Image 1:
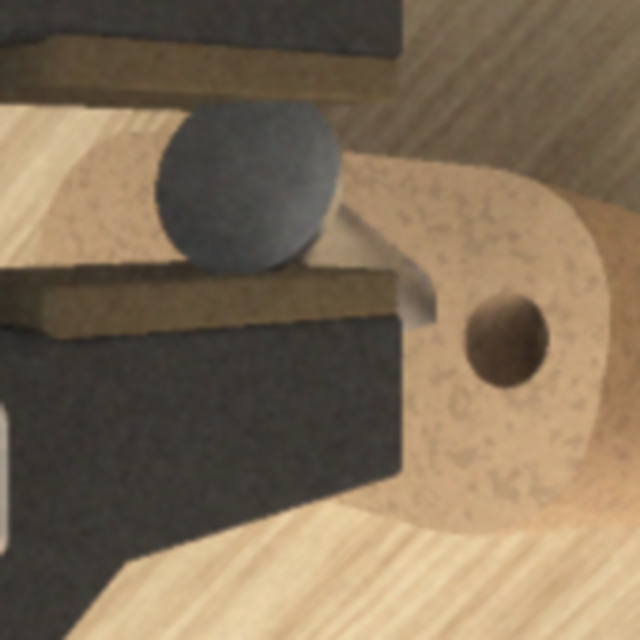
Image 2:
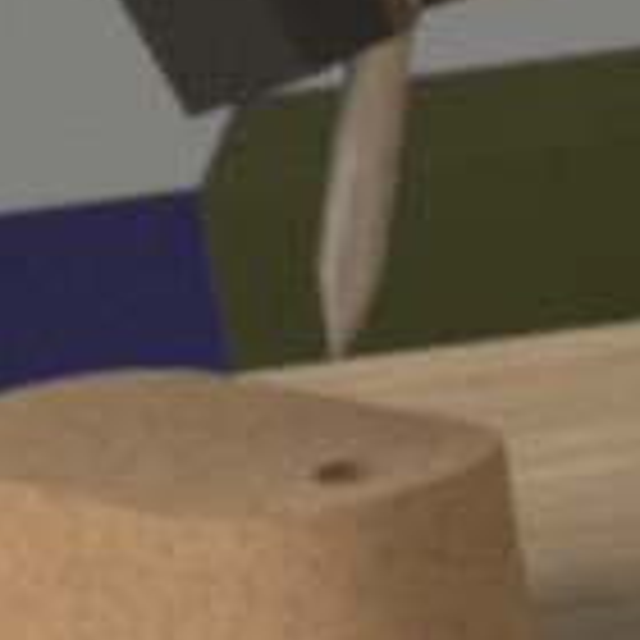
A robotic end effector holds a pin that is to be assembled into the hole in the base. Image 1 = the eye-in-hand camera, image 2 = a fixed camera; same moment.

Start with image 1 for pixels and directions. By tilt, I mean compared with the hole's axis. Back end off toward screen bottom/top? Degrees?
Toward screen top, 10°

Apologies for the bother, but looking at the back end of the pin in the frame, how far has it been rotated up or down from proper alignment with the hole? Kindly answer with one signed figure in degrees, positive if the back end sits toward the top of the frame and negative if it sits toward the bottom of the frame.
+10°

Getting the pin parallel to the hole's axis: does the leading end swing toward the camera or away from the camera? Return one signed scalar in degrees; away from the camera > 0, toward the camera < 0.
-14

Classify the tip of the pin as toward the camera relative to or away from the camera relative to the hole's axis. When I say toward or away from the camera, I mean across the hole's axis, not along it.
Away
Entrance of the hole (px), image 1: (505, 339)
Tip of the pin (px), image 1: (432, 320)
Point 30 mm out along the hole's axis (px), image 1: (272, 307)
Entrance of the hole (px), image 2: (361, 469)
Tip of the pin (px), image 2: (338, 360)
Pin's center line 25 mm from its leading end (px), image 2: (378, 55)
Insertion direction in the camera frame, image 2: [0.11, 0.94, 0.33]
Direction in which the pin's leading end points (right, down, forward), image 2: [-0.19, 0.91, 0.36]
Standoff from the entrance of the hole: 9 mm
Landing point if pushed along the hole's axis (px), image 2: (355, 464)
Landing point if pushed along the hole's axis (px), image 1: (489, 328)

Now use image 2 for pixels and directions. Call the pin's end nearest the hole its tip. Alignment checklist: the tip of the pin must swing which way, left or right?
right
